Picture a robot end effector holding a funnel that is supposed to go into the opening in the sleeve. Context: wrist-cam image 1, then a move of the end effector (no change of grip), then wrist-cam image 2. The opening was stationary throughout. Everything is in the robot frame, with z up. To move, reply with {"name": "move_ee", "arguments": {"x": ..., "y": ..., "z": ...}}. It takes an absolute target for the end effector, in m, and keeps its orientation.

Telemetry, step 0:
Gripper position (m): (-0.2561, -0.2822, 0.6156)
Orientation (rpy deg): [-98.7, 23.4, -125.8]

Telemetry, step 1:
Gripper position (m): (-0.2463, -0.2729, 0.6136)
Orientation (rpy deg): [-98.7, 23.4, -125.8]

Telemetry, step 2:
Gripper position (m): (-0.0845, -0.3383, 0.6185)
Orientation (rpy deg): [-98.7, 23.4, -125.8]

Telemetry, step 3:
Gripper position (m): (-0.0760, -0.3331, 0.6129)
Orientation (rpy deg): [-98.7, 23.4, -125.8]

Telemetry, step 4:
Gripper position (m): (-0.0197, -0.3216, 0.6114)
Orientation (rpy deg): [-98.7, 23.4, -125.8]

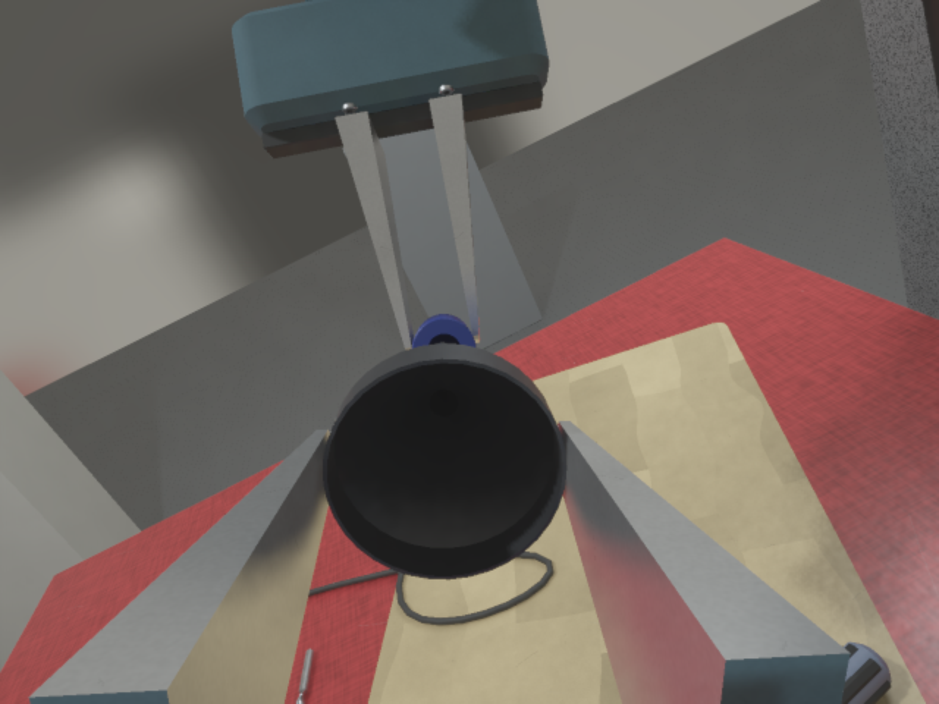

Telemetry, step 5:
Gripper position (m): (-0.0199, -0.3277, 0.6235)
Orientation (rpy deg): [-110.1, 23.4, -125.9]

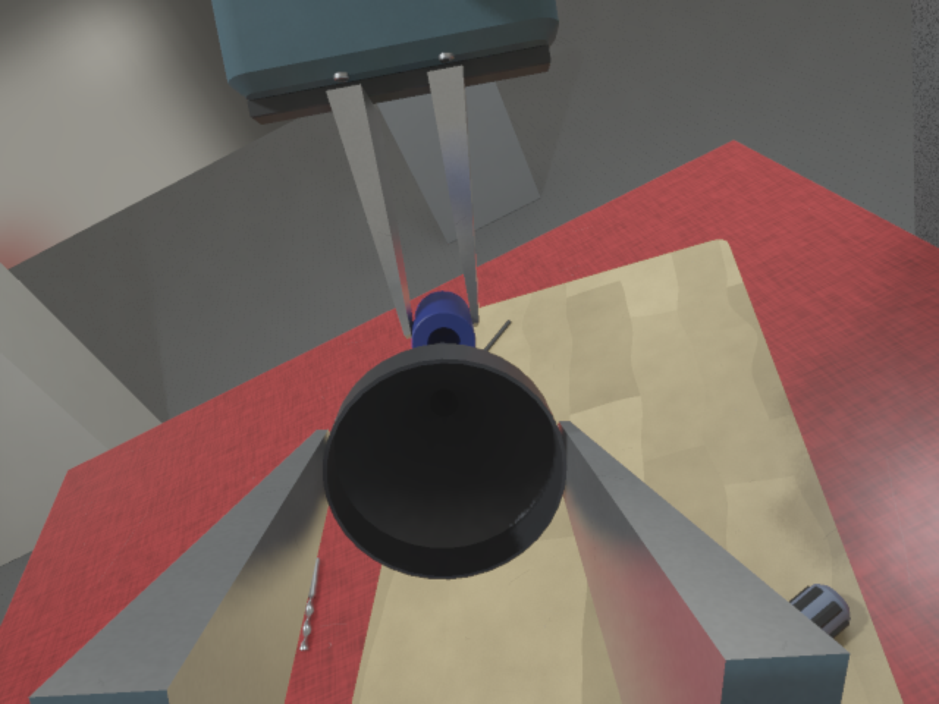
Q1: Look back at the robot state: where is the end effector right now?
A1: (-0.0199, -0.3277, 0.6235)
